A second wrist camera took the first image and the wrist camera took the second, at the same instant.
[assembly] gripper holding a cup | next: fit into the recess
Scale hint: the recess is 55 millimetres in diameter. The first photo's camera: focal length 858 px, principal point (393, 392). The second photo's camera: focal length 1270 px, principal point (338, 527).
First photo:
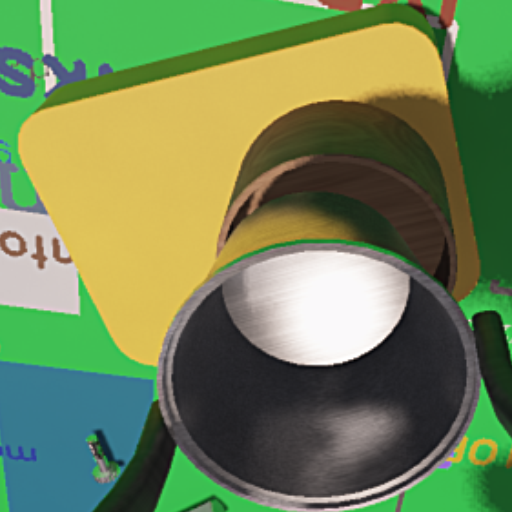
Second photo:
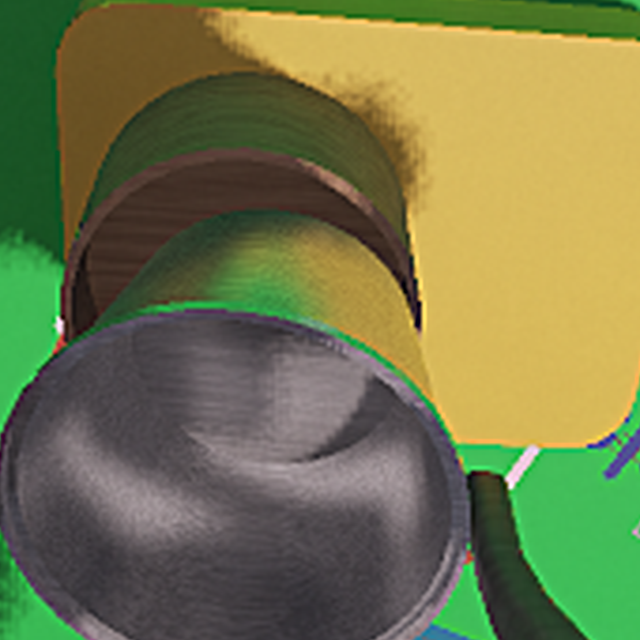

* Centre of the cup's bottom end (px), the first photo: (316, 284)

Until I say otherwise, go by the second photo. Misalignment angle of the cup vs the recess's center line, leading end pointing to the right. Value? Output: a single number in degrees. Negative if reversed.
4.9

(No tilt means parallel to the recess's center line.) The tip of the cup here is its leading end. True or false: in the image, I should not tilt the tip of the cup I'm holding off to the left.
False
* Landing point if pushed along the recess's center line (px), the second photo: (271, 329)

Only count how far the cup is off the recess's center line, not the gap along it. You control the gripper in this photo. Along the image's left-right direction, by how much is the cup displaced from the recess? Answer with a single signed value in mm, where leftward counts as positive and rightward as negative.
-5 mm

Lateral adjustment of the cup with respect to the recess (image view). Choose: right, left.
Left
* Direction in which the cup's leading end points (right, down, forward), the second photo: [0.07, -0.61, 0.79]
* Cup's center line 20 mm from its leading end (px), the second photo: (255, 414)
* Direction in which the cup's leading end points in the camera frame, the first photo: [-0.10, -0.56, 0.83]
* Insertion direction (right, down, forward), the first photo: [-0.02, -0.60, 0.80]
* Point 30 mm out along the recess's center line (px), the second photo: (233, 422)
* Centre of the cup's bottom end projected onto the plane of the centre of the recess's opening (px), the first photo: (317, 272)
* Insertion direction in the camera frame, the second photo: [-0.02, -0.59, 0.80]
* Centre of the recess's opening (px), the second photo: (241, 325)
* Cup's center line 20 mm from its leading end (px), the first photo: (318, 325)
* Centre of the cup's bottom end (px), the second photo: (270, 346)
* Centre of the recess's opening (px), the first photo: (337, 270)
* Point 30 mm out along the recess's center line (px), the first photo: (333, 337)

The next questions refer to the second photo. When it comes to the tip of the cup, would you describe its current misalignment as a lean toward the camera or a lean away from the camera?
Toward

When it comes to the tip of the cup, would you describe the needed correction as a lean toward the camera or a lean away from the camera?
Away
